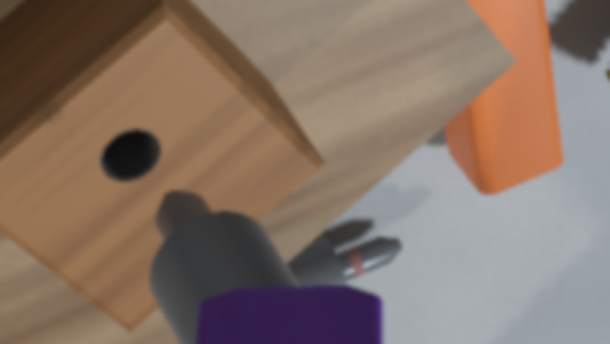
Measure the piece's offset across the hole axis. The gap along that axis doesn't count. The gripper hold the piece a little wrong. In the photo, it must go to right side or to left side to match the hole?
Left side
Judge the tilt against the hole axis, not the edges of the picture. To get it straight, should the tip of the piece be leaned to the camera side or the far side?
Lean it 4° to the camera side.
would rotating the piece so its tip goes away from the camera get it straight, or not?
no
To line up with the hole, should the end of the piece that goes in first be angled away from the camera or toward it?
toward
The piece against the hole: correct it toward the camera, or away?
away
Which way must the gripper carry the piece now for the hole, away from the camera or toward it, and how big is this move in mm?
Away from the camera, 2.6 mm.
